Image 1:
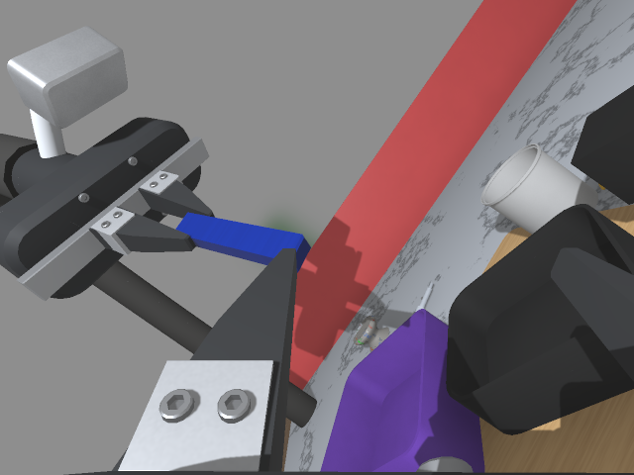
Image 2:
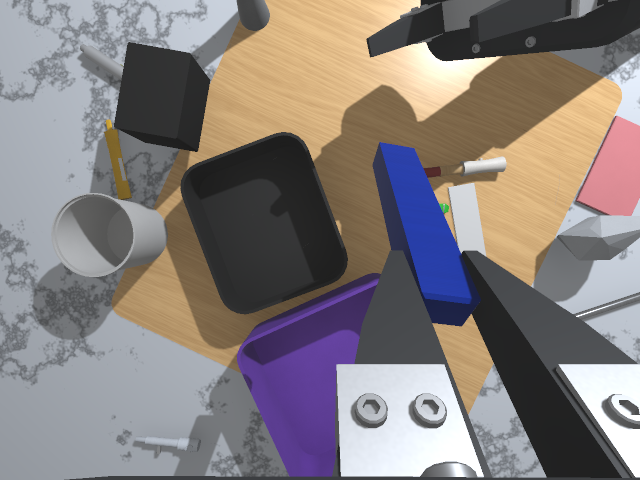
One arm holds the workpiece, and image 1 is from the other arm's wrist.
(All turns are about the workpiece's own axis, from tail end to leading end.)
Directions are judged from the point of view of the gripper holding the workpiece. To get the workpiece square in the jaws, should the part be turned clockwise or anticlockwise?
anticlockwise
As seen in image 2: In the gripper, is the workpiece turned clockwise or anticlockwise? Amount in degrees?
clockwise, 11°
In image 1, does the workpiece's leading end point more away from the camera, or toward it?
toward
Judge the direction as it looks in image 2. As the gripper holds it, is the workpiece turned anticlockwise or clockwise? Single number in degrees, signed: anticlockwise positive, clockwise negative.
-11
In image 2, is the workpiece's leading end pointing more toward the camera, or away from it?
away
